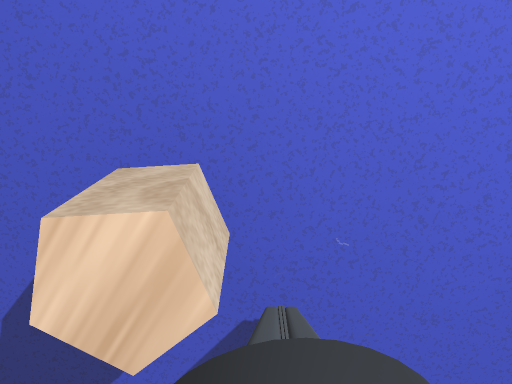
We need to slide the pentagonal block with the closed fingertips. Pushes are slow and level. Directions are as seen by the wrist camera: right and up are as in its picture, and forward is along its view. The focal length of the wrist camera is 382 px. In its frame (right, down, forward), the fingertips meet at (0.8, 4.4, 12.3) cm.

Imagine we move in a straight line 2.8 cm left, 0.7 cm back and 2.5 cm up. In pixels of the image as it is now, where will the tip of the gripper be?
(190, 254)

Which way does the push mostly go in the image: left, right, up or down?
left

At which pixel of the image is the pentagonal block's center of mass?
(146, 247)

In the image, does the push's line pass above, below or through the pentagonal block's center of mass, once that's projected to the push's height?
Through it

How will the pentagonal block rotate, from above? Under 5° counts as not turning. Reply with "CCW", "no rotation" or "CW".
no rotation

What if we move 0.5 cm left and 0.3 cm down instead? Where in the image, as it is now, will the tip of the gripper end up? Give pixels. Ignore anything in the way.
(264, 337)

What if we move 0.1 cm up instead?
(280, 324)
